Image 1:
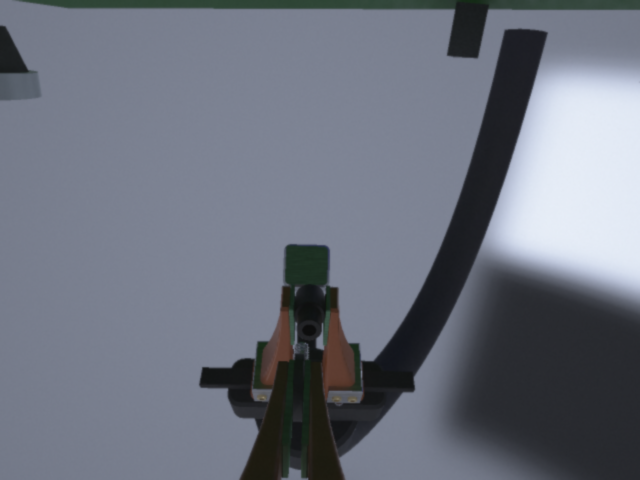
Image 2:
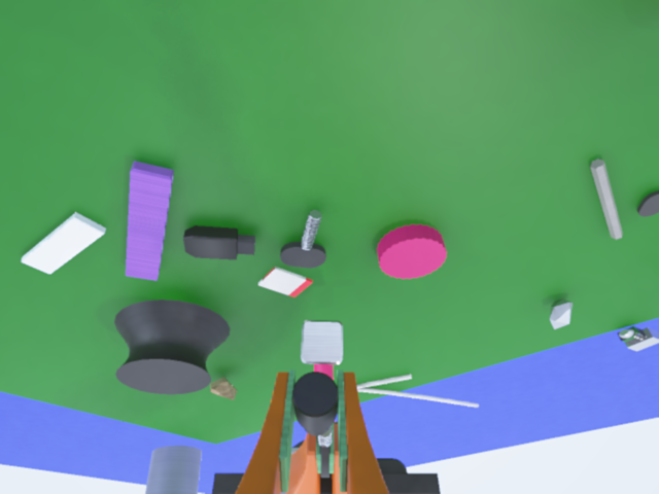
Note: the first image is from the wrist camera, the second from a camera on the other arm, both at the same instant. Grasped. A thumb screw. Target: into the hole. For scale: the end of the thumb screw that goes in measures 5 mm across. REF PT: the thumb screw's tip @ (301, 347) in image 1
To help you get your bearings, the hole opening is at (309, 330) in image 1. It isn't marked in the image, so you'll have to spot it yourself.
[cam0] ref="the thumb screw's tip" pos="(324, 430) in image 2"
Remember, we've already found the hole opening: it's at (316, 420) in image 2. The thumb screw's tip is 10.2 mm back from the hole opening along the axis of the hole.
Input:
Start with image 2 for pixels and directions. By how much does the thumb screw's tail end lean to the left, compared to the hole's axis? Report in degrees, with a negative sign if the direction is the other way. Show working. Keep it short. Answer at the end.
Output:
Tip at (324, 430)
20 mm back along its center line: (325, 446)
If it were straight, that would be at (325, 445)
The difference has a component of 0.2 px to the right
At about 2.74 px/mm, that's 0.2 / 2.74 = 0.1 mm
Its tail end leans asin(0.1 / 20) = 0° that way
=> 0
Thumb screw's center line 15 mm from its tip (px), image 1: (299, 378)
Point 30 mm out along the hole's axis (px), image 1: (307, 389)
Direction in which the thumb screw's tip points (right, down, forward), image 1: [0.00, -0.39, 0.92]
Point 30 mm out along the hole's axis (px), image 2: (318, 445)
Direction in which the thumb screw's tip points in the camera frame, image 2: [0.00, -0.62, -0.78]
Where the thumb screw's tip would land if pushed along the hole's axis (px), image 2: (324, 420)
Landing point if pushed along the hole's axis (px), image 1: (302, 330)
